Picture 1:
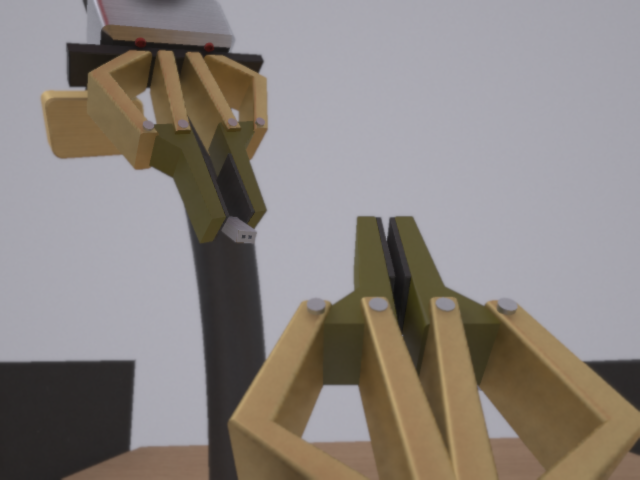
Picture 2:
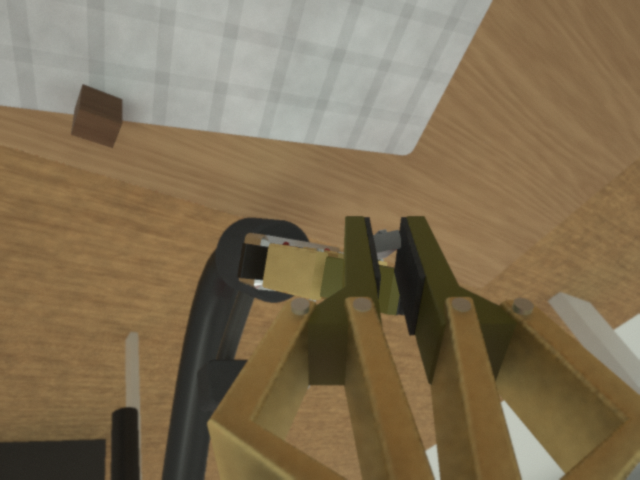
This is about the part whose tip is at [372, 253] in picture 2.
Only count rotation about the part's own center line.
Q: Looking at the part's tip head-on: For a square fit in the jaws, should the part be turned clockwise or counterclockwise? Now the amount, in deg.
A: counterclockwise, 14°
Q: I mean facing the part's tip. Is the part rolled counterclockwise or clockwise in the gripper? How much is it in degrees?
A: clockwise, 14°
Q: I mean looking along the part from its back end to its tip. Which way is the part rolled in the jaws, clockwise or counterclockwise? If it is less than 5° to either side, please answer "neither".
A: counterclockwise
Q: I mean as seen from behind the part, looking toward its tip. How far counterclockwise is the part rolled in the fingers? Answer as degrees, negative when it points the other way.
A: 14
